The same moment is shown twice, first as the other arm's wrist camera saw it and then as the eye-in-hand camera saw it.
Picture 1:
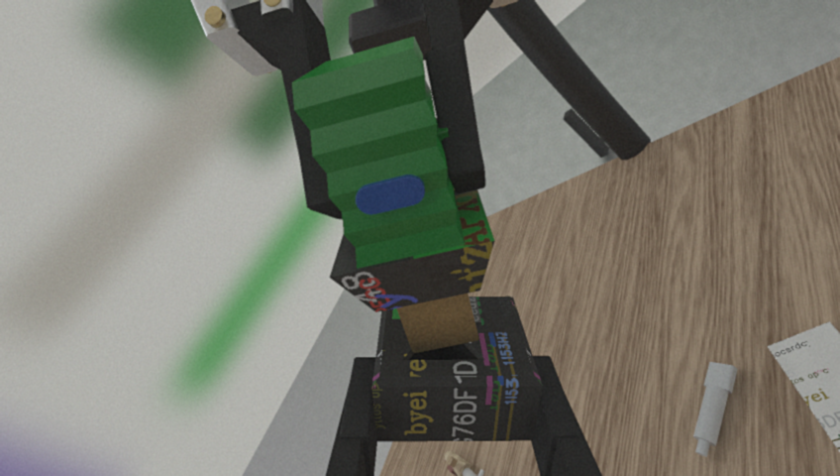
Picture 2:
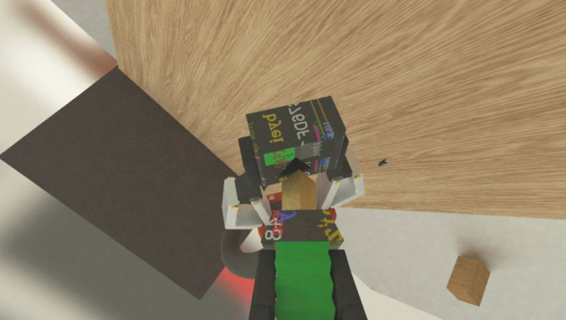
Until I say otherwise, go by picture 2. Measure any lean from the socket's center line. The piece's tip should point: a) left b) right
a

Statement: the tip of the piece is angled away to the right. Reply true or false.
true

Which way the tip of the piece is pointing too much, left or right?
It points too much to the right.

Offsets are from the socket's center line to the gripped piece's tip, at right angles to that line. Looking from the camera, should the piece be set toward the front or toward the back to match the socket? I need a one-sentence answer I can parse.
It should be set toward the front.

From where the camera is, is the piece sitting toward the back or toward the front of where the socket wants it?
back
